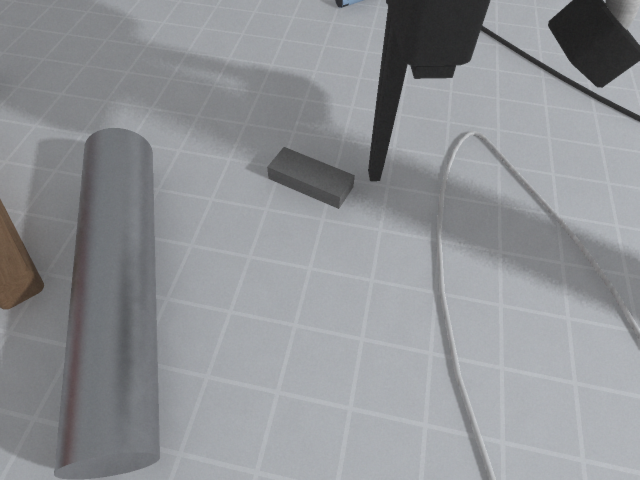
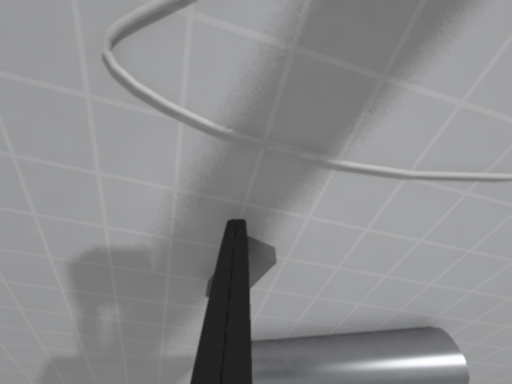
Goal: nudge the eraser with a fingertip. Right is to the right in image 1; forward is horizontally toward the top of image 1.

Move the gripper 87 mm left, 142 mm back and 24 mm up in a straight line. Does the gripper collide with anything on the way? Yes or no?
No
